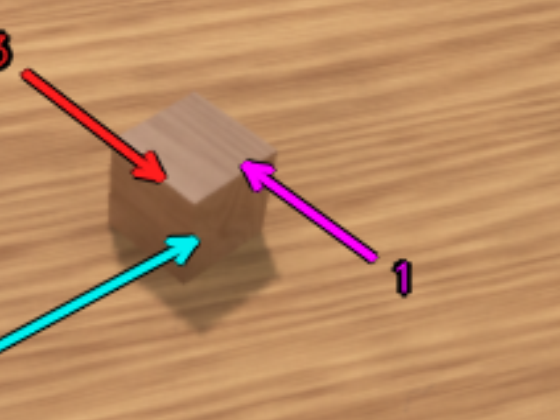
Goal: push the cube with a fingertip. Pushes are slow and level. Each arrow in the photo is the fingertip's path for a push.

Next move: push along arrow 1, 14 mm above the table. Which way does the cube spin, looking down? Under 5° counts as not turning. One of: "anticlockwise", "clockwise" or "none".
anticlockwise
